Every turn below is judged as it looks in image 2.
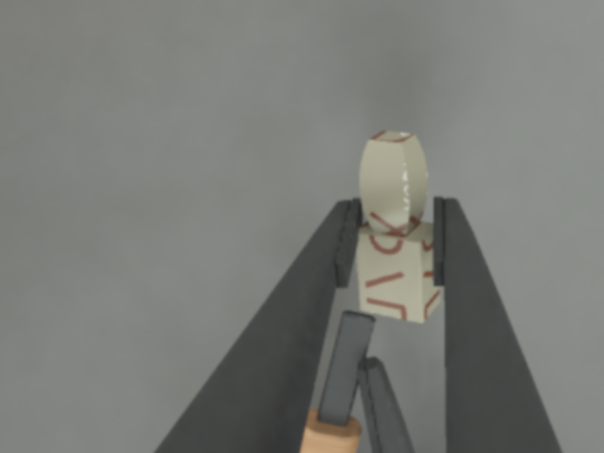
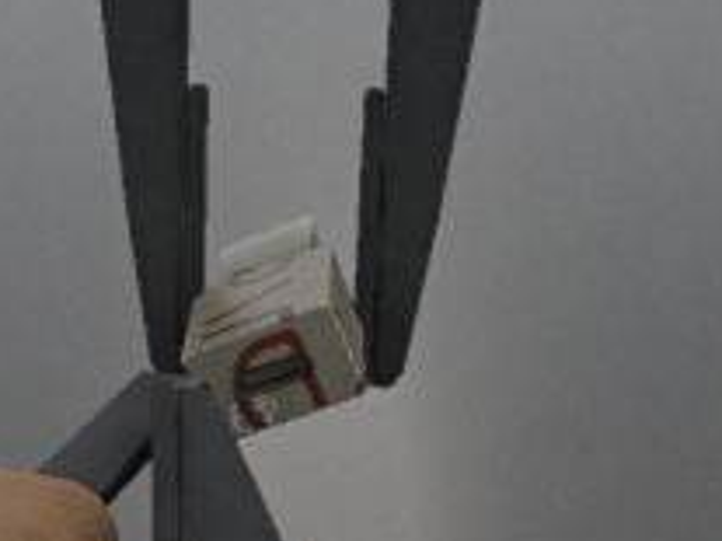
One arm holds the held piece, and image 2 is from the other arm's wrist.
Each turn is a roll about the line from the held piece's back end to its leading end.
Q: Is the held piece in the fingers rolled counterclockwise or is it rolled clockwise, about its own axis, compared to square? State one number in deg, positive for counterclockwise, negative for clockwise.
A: 23
